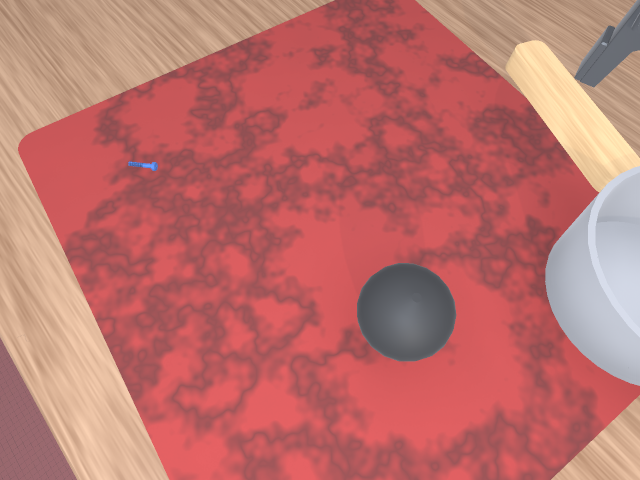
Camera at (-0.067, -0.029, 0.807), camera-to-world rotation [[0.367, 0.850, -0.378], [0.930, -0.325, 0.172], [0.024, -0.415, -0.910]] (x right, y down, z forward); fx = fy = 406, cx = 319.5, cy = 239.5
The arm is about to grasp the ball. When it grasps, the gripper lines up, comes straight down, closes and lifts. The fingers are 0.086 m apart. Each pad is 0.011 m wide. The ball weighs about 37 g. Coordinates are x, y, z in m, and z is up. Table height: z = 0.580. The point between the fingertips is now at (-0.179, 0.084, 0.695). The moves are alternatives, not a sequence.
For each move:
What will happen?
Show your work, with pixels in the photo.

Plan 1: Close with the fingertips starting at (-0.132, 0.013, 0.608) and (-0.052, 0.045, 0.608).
Open fingertips: (339, 265) and (469, 393)
Their height above the table: 0.028 m
Way in: clear.
The fingers overlap it by 0.021 m from their tips.
Width at the pads: 0.047 m
Once gripped, the pads press on it about 15° from head-on.
Weight: about 37 g
Center of mass: (405, 311), 0.008 m horizontally from the middle of where it's gripped
The pads can hold that.
Answer: It's held firmly, and lifts cleanly.

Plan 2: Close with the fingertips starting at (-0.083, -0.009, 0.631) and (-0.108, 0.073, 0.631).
Open fingertips: (339, 366) and (479, 250)
Their height above the table: 0.051 m
Way in: clear.
Between the pads: nothing. They close 0.002 m short of it.
Answer: The fingers miss it, and close on air.

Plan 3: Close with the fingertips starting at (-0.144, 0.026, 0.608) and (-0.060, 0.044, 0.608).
Open fingertips: (354, 238) and (460, 378)
Their height above the table: 0.028 m
Way in: clear.
The fingers overlap it by 0.021 m from their tips.
Width at the pads: 0.047 m
Once gripped, the pads press on it about 10° from head-on.
Weight: about 37 g
Center of mass: (405, 311), 0.001 m horizontally from the middle of where it's gripped
The pads can hold that.
Answer: It's held firmly, and lifts cleanly.

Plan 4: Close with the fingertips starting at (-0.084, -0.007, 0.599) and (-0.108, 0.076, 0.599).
Open fingertips: (338, 371) and (460, 270)
Their height above the table: 0.019 m
Way in: clear.
The fingers overlap it by 0.030 m from their tips.
Width at the pads: 0.048 m
Once gripped, the pads press on it head-on.
Weight: about 37 g
Center of mass: (405, 311), 0.002 m horizontally from the middle of where it's gripped
The pads can hold that.
Answer: It's held firmly, and lifts cleanly.

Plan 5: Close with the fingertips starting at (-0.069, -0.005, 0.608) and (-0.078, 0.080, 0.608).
Open fingertips: (355, 398) and (504, 315)
Their height above the table: 0.028 m
Way in: clear.
The fingers overlap it by 0.012 m from their tips.
They only catch its edge, so the first finger pushes it aside.
Answer: A finger catches its edge, and pushes it aside.

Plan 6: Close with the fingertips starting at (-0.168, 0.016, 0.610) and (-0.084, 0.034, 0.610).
Open fingertips: (319, 205) and (418, 336)
Their height above the table: 0.030 m
Way in: a finger hits the ball at (430, 328).
Answer: A finger hits the ball on the way in.

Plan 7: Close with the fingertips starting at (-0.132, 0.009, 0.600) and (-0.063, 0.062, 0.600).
Open fingertips: (332, 274) and (481, 359)
Their height above the table: 0.020 m
Way in: clear.
The fingers overlap it by 0.029 m from their tips.
Width at the pads: 0.048 m
Once gripped, the pads press on it head-on.
Weight: about 37 g
Center of mass: (405, 311), 0.001 m horizontally from the middle of where it's gripped
The pads can hold that.
Answer: It's held firmly, and lifts cleanly.

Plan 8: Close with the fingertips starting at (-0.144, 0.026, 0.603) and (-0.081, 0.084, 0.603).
Open fingertips: (351, 242) and (502, 309)
Their height above the table: 0.023 m
Way in: clear.
The fingers overlap it by 0.018 m from their tips.
They meet a corner or a slope.
That's too steep for friction to hold.
Answer: It slips out as the fingers close.
